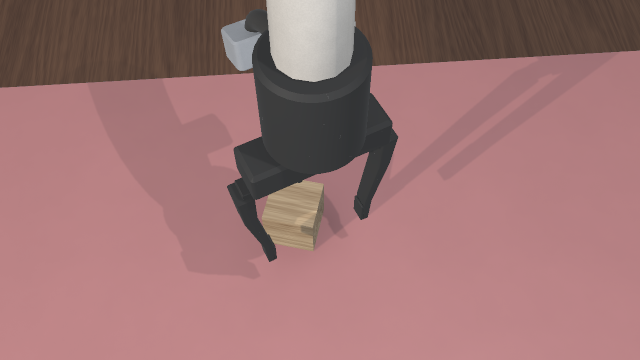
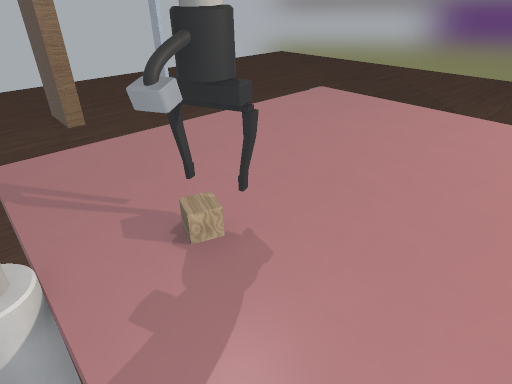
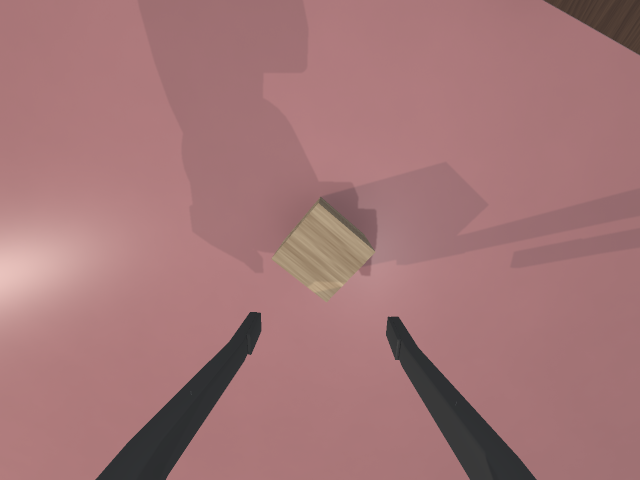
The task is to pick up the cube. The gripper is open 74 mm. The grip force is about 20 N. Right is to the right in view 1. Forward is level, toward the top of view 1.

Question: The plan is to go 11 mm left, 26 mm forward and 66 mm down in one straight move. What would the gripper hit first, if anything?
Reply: The table
